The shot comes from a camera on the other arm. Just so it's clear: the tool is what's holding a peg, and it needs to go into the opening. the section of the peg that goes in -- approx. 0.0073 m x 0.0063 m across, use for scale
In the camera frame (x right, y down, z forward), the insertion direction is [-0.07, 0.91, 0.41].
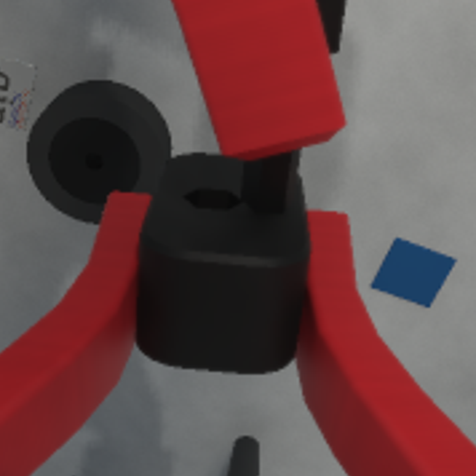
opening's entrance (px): (213, 199)
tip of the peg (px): (267, 199)
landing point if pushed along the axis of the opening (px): (266, 206)
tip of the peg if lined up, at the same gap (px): (213, 192)
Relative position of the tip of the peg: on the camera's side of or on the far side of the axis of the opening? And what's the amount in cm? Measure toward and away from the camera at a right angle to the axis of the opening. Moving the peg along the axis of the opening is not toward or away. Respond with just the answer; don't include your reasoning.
camera's side, 0.07 cm
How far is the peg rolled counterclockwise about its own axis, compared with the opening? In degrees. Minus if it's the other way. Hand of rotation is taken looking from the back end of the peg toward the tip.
7
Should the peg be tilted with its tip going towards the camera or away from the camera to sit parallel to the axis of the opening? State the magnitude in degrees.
towards, 16°
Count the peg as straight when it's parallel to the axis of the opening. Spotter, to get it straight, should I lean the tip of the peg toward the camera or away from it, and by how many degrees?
Toward the camera, 16°
